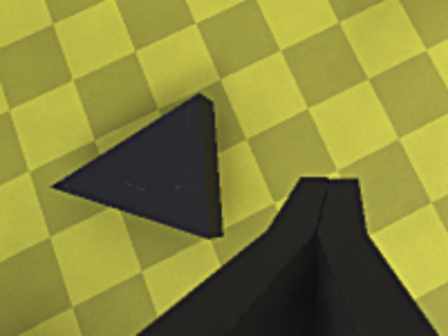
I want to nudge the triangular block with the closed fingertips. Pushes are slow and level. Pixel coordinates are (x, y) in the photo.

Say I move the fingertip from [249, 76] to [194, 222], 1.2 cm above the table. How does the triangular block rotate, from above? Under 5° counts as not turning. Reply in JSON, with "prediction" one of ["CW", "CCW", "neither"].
{"prediction": "CW"}
